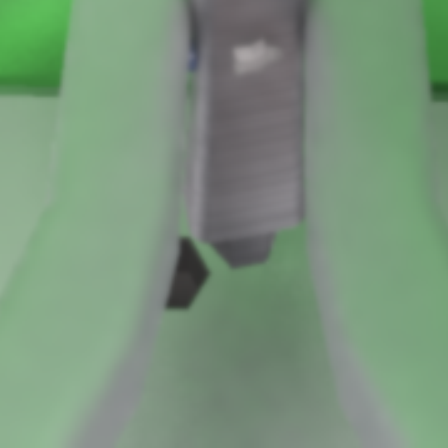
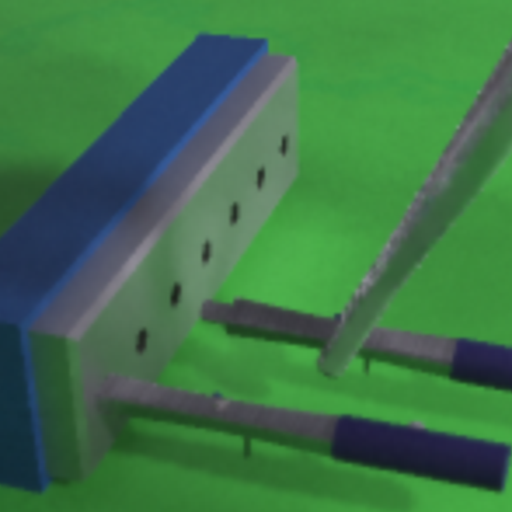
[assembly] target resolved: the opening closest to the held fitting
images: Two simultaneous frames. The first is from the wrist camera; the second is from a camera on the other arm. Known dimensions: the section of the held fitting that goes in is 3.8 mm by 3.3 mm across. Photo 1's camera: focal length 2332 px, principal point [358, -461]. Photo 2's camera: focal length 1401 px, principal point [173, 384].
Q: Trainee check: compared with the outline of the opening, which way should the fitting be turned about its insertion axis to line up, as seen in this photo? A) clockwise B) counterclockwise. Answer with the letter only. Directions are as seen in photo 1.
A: A

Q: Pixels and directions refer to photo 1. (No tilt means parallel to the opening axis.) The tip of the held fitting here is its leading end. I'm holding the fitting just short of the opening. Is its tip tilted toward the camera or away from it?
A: Toward the camera.

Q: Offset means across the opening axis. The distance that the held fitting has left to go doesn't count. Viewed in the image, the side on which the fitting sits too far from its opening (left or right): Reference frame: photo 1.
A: Right

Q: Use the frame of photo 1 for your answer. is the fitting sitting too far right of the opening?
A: yes

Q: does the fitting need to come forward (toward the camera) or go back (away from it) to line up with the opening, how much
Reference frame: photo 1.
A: back, 1 mm

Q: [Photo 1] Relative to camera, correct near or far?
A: Far

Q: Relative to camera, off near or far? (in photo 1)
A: Near
